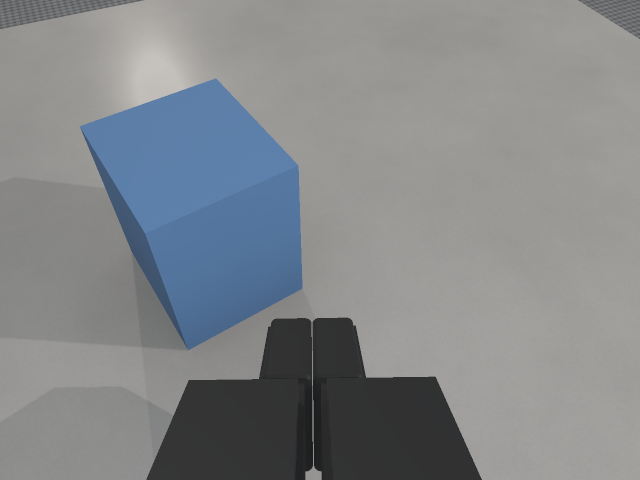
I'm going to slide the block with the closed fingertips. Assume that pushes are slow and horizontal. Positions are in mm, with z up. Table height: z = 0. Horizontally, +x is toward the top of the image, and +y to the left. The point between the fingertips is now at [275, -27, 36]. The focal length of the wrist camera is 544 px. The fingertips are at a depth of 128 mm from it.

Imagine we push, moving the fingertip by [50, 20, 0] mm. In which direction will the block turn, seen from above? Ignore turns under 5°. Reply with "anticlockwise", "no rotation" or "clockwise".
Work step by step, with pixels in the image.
The push goes from [312, 358] to [246, 204].
In the image, it goes mostly up.
The center of mass is at [202, 215]. Projected to the push's height, it's at [197, 197].
The push's line passes right of the center of mass.
Pushing up, right of the center of mass, turns it counterclockwise.
Answer: anticlockwise
